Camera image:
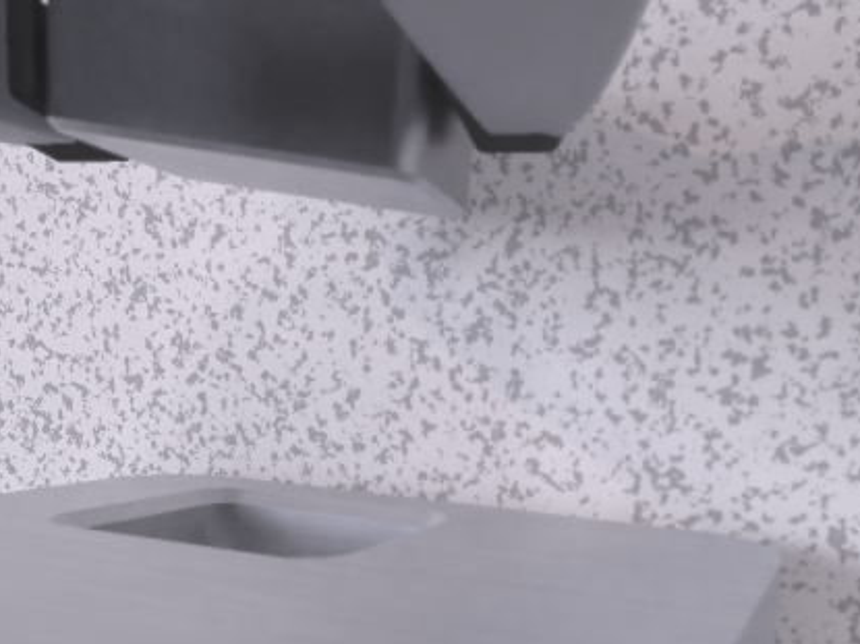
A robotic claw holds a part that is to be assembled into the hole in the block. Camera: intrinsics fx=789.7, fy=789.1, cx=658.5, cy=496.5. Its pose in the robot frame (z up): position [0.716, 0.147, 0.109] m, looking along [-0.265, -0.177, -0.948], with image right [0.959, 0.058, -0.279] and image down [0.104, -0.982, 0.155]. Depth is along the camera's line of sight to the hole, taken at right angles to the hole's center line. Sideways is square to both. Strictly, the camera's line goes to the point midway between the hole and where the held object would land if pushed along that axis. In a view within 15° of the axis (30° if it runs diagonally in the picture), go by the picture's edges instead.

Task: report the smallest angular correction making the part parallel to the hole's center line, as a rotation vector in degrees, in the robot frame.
[2, 0, 5]
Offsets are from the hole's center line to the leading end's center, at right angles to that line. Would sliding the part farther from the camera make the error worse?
No
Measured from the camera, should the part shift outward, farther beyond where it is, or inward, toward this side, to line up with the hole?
Outward
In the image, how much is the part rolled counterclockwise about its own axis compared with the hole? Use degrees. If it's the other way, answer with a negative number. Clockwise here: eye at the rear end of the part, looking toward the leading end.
17
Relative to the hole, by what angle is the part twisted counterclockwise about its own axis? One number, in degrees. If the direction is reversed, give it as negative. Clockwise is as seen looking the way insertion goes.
17
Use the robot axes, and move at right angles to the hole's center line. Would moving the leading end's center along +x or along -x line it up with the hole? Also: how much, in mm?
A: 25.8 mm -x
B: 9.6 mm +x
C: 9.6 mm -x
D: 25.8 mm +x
C
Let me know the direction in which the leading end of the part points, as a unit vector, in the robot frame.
[-0.08, -1.00, 0.03]
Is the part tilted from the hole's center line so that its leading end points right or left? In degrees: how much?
5 degrees left
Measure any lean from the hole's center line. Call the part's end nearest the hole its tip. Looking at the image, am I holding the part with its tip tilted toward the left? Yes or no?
Yes
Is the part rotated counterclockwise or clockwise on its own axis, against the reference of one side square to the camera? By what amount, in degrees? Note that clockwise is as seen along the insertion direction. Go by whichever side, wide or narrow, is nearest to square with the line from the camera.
25 degrees clockwise
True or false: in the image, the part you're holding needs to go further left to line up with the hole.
True
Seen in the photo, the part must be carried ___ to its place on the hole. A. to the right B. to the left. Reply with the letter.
B
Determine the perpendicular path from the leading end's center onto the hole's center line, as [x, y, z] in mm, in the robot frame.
[-9.6, 0.0, -5.7]
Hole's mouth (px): (261, 517)
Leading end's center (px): (281, 179)
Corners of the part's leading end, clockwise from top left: (45, 126), (409, 182), (463, 220), (180, 178)
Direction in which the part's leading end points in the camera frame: [-0.14, 0.98, 0.17]
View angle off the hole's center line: 78 degrees
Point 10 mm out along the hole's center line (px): (259, 442)
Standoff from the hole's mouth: 41.3 mm
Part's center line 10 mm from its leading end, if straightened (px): (278, 85)
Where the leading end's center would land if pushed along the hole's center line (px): (291, 533)
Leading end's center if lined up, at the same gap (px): (250, 190)
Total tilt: 5 degrees
